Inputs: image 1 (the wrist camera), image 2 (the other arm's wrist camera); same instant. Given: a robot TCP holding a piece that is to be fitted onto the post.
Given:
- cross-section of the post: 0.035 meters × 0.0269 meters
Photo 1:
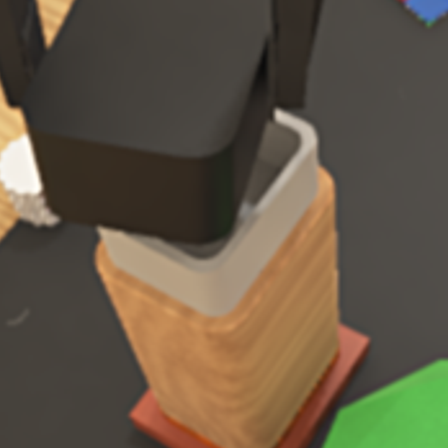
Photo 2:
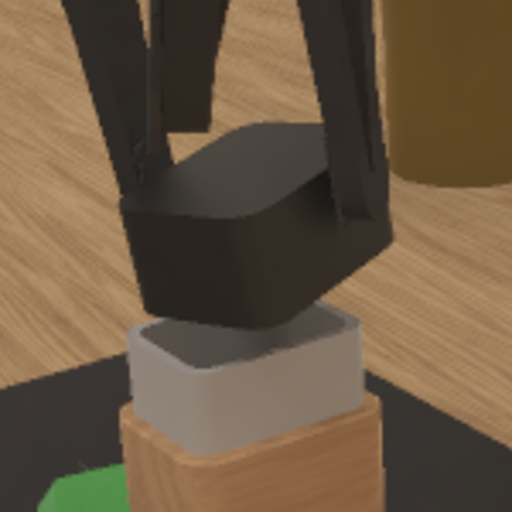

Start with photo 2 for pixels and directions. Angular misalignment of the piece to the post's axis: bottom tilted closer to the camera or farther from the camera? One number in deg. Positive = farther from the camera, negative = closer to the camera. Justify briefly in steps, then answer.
If it were straight, the piece would be seen about 70° from end-on
It's seen about 68° from end-on
Its top leans 70 - 68 = 2° closer to the camera, so its bottom points farther from the camera
=> 2
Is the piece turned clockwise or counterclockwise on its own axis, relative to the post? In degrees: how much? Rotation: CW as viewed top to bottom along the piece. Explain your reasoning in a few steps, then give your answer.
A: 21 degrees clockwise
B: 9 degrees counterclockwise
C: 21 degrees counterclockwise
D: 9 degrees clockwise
Across its bottom, its midline runs from (201, 266) to (343, 282)
Matched to the post, that would run from (224, 253) to (319, 296)
So it's rolled about 21° counterclockwise
=> C
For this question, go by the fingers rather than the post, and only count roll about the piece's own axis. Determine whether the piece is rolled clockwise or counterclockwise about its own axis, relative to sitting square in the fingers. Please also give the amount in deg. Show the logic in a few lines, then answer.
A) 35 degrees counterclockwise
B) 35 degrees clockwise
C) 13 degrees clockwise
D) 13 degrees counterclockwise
Across its bottom, its midline runs from (201, 266) to (343, 282)
Square in the fingers, that would run from (190, 274) to (353, 273)
So it's rolled about 13° clockwise
=> C
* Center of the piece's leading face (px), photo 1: (164, 144)
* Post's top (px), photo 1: (204, 171)
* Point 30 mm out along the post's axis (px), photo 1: (176, 45)
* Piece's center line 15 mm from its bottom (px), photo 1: (157, 73)
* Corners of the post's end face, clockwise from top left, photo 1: (198, 74), (324, 131), (211, 281), (81, 212)
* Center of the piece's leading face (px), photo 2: (269, 274)
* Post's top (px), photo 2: (242, 327)
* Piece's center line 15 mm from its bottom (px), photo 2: (252, 191)
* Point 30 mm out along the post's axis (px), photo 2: (229, 159)
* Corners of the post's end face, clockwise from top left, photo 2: (117, 330), (286, 282), (370, 324), (192, 378)
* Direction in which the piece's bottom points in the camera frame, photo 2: [0.23, 0.85, 0.47]
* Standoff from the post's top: 9.8 mm
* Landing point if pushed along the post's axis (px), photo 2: (273, 327)
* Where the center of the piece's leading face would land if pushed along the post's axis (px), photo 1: (173, 179)
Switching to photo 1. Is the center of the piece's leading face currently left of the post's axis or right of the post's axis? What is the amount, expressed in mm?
Left, 5.5 mm
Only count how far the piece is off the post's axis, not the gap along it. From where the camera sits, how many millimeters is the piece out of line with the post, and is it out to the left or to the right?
5.5 mm, to the left
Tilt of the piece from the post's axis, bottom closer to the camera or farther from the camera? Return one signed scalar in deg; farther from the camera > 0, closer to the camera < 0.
-4
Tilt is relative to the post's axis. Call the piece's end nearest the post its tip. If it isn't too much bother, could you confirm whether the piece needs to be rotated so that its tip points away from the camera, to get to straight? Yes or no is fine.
Yes
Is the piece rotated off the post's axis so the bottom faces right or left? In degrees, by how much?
Left, 7 degrees
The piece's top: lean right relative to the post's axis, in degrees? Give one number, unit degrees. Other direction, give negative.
7
